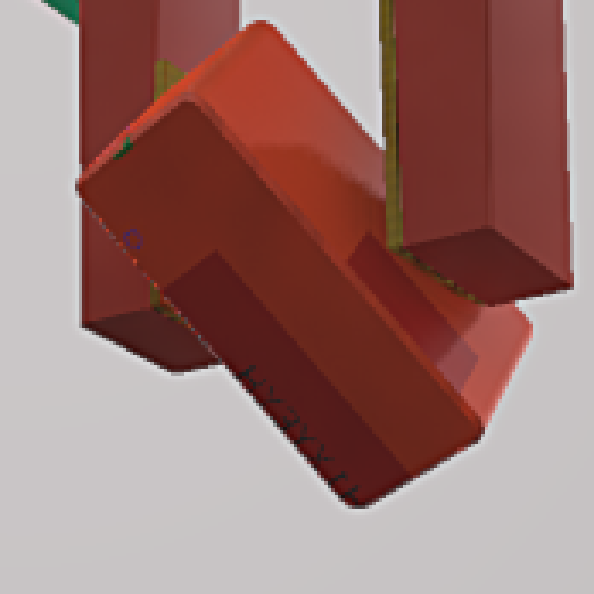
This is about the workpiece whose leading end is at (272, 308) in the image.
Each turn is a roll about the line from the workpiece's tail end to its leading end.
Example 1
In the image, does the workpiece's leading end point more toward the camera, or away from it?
toward

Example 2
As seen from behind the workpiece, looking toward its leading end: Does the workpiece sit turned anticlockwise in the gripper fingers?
no

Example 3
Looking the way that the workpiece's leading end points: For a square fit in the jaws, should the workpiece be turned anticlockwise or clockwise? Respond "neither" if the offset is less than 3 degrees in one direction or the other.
anticlockwise

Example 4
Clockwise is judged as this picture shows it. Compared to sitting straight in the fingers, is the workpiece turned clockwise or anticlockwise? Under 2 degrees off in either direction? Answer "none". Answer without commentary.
anticlockwise
